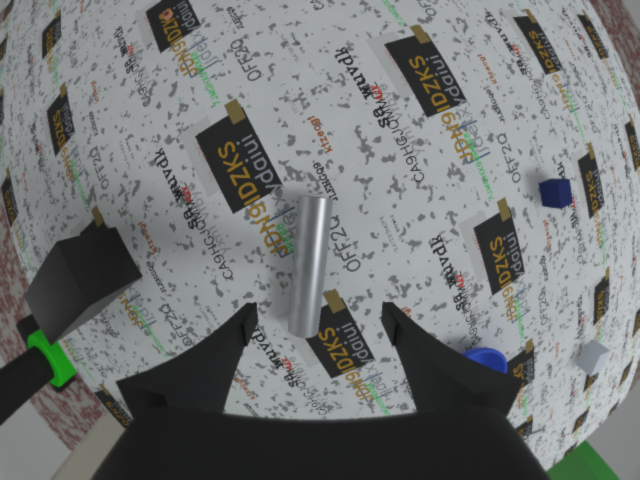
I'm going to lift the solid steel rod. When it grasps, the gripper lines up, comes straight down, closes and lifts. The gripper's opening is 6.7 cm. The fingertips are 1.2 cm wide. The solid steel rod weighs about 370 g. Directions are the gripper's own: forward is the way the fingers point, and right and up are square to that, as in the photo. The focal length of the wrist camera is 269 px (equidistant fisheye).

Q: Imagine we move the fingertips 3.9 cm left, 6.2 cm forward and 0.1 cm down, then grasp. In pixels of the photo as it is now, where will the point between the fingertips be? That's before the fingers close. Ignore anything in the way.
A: (267, 277)

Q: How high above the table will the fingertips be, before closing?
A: 0.8 cm

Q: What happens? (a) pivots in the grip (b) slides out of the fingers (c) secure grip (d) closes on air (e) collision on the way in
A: e
